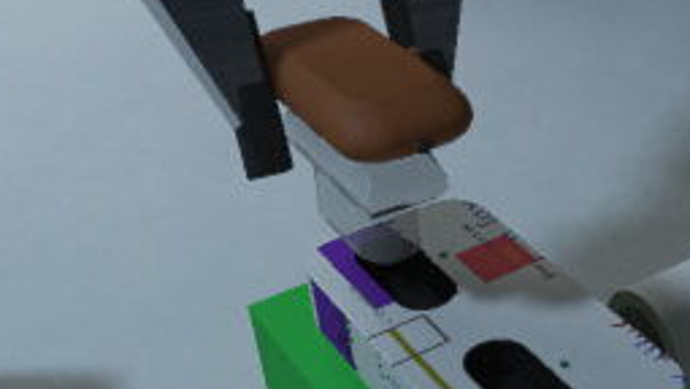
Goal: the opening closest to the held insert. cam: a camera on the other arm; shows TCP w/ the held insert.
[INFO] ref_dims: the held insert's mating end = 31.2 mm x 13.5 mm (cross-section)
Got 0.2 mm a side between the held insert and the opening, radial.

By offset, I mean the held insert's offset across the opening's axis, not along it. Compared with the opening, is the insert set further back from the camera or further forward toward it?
Further back
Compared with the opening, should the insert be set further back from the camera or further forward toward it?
Further forward
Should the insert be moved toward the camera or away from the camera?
toward the camera
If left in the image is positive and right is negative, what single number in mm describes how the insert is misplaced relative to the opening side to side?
+6.2 mm
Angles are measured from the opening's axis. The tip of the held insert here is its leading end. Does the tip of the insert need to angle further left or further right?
Further right
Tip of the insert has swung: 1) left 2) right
1
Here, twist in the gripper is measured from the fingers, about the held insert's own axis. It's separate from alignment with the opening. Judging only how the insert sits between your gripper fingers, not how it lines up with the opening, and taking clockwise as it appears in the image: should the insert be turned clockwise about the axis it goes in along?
Yes
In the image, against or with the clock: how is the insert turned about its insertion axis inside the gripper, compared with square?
against the clock
